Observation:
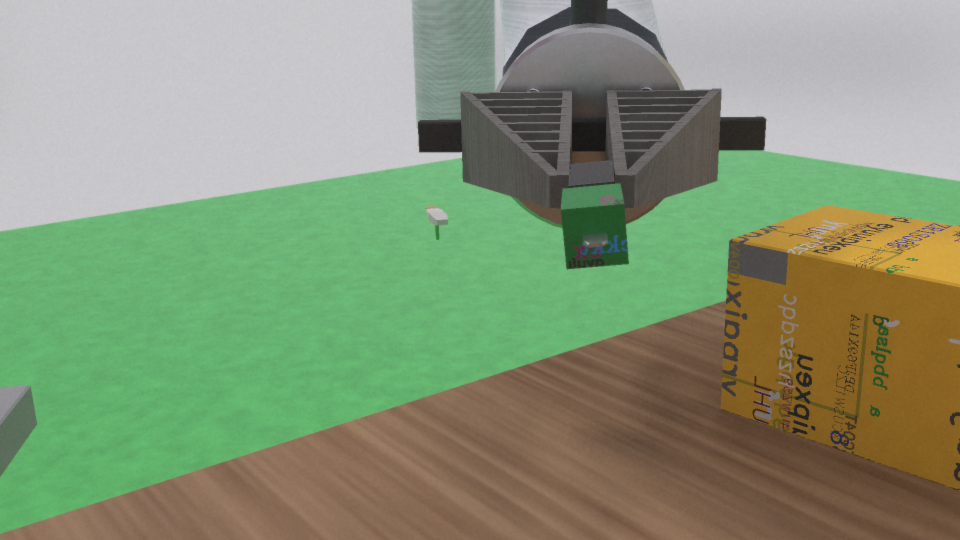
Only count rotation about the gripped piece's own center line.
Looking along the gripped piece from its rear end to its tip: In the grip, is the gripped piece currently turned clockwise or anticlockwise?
clockwise
